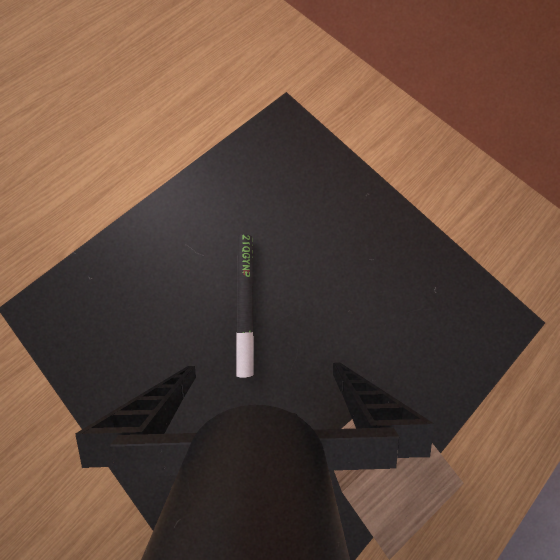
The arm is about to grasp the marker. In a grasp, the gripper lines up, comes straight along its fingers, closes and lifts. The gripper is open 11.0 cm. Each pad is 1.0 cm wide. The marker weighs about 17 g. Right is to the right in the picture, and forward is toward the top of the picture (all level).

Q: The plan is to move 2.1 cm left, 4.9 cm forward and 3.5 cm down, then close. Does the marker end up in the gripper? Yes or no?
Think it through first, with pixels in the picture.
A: Open fingertips: (191, 311) and (301, 309)
Their height above the table: 0.9 cm
Way in: clear.
The fingers overlap it by 0.9 cm from their tips.
Width at the pads: 1.5 cm
Once gripped, the pads press on it head-on.
Weight: about 17 g
Center of mass: (244, 302)
The pads can hold that.
Answer: Yes

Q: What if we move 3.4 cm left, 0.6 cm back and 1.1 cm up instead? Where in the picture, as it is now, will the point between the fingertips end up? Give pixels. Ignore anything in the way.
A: (217, 382)

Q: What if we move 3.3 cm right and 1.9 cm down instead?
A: (302, 365)

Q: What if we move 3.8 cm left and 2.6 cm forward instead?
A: (218, 337)

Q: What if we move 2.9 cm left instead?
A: (227, 370)

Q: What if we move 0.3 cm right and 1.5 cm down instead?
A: (269, 366)

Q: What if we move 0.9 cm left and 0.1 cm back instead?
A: (253, 371)

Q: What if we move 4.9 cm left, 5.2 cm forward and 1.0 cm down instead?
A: (210, 306)
